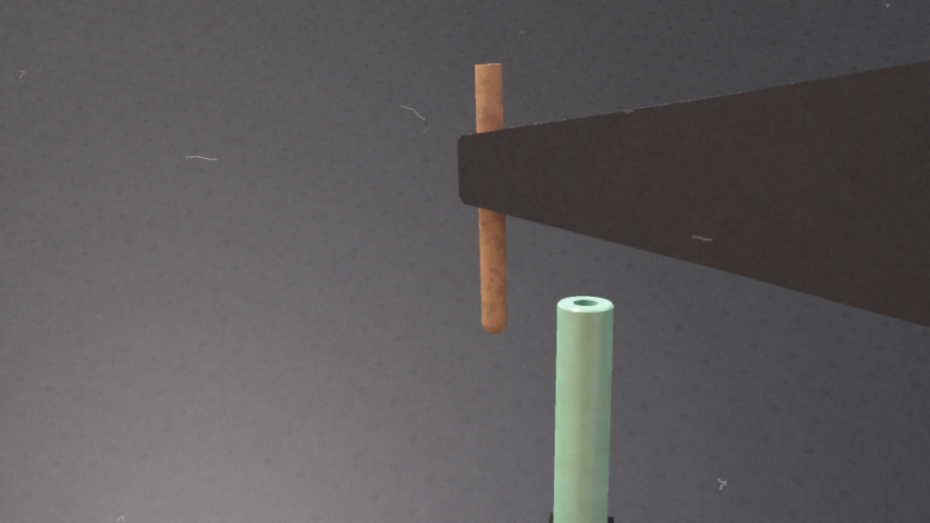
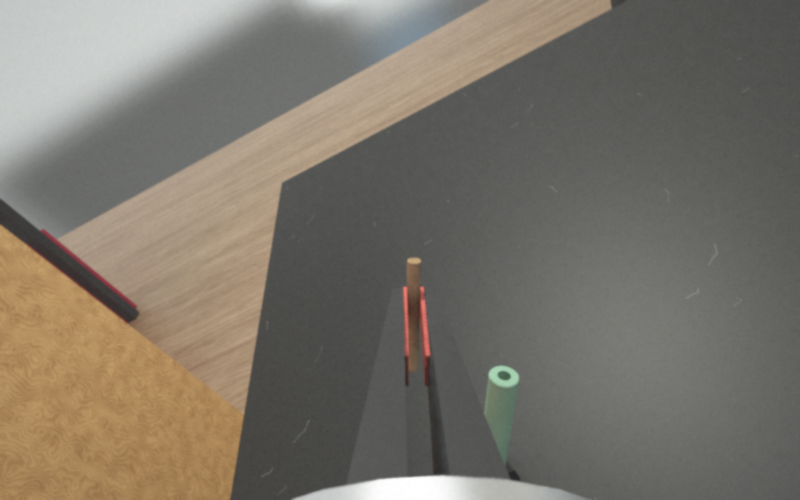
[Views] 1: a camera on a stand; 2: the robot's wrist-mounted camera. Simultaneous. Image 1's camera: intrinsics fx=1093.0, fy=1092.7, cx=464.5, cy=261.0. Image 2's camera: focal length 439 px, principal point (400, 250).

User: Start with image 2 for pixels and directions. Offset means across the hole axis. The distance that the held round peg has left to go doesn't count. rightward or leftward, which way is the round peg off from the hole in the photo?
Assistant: leftward
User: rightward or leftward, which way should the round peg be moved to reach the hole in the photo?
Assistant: rightward
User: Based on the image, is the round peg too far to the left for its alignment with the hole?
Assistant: Yes
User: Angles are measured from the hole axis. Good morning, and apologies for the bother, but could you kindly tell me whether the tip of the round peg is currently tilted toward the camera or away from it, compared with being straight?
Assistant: Toward
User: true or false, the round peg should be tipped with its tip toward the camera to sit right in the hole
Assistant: false
